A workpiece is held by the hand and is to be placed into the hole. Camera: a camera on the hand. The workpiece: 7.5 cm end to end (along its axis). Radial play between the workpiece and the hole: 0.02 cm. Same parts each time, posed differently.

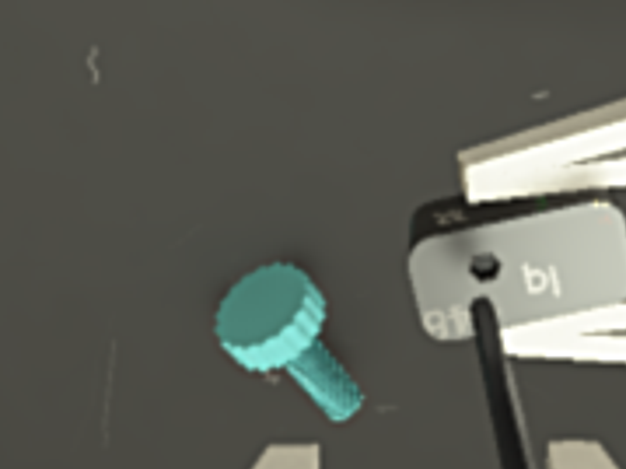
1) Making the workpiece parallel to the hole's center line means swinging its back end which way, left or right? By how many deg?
left, 3 degrees

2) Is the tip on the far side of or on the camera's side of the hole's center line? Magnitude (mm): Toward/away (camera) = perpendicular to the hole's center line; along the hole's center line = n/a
far side, 1.4 mm

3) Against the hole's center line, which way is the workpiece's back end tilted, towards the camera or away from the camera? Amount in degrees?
0 degrees
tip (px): (481, 306)
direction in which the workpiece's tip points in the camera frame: [-0.06, -0.26, 0.96]

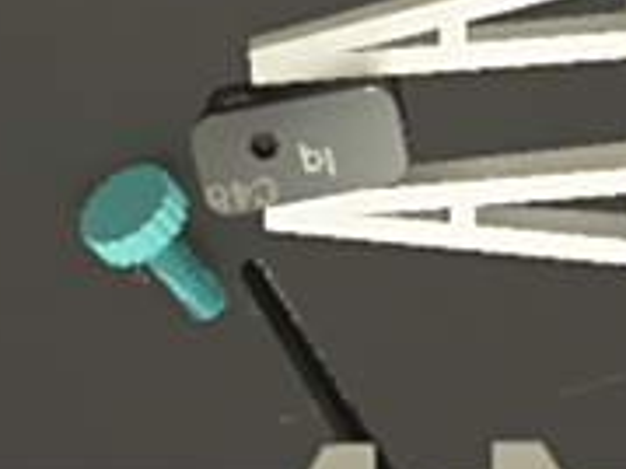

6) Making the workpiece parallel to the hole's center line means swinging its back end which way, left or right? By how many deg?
left, 22 degrees

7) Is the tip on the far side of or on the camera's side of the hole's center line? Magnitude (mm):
far side, 5.7 mm
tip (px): (251, 268)
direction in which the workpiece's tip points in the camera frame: [-0.38, -0.38, 0.85]

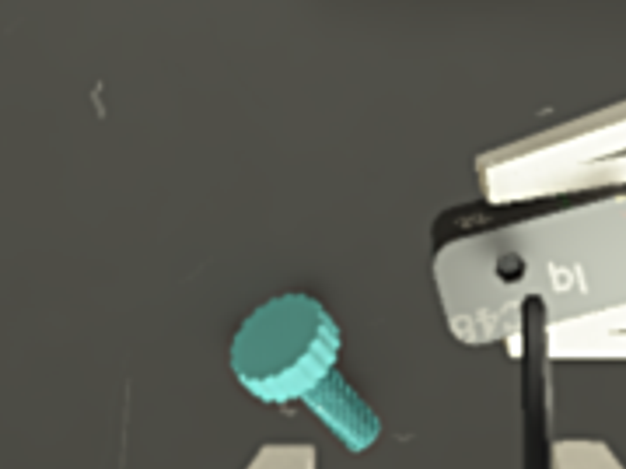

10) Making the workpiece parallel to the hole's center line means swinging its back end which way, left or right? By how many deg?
right, 4 degrees

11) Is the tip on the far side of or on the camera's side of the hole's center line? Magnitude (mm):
far side, 2.2 mm

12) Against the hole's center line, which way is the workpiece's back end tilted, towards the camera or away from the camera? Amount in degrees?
0 degrees
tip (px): (533, 304)
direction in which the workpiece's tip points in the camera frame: [0.04, -0.27, 0.96]

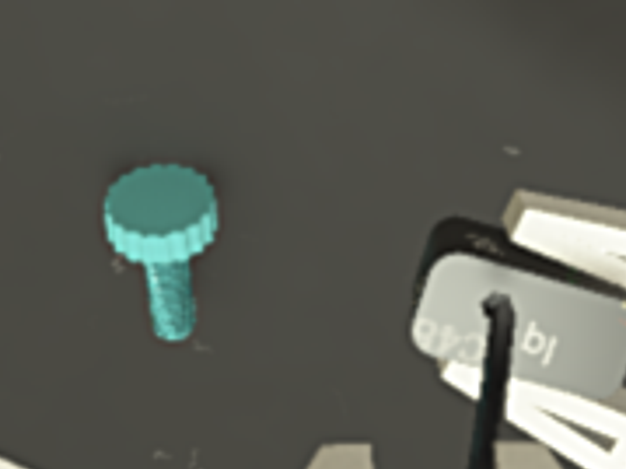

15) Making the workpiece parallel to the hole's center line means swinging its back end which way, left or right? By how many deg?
right, 5 degrees

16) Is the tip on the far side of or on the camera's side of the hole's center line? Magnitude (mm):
camera's side, 2.4 mm

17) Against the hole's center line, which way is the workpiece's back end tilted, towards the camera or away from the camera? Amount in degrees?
towards, 2 degrees
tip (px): (503, 312)
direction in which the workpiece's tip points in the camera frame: [0.08, -0.25, 0.97]

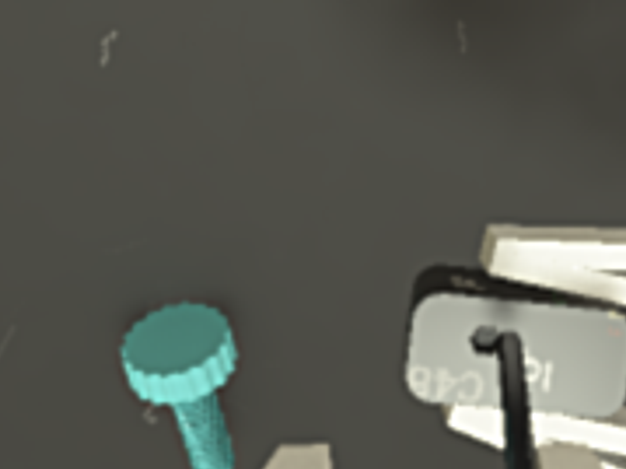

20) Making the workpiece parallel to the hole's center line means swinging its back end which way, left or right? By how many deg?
right, 2 degrees

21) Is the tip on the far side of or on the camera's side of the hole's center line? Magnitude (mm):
camera's side, 1.3 mm

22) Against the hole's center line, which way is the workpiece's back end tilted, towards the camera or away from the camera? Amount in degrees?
towards, 1 degree
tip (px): (509, 340)
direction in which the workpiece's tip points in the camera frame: [0.01, -0.17, 0.99]

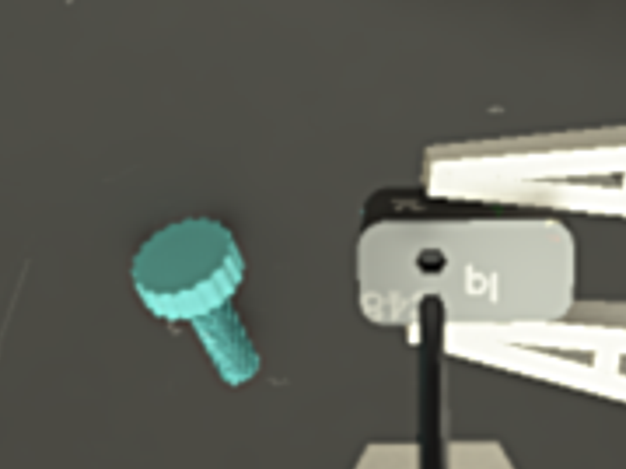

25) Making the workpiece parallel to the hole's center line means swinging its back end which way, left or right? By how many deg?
0 degrees

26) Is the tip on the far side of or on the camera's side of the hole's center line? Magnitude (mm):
0.0 mm

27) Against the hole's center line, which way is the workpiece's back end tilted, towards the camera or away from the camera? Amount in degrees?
0 degrees
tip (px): (431, 303)
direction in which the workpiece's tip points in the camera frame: [-0.01, -0.27, 0.96]
